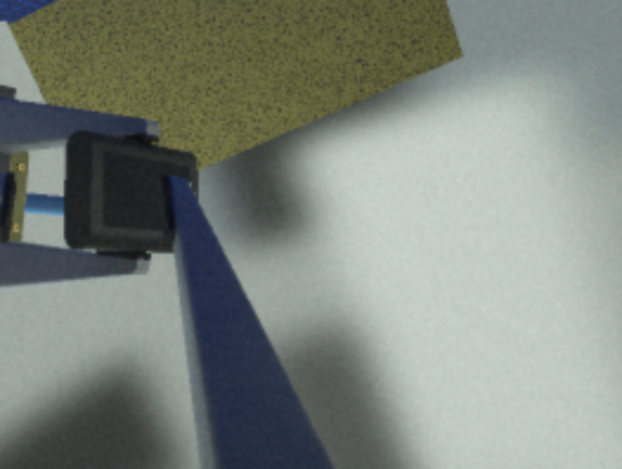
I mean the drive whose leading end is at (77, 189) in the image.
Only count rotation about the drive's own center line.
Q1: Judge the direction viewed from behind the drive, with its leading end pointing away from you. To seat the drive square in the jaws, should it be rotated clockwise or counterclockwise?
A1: Counterclockwise
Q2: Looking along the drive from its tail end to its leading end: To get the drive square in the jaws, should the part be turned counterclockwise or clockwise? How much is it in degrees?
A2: Counterclockwise, 6.3°
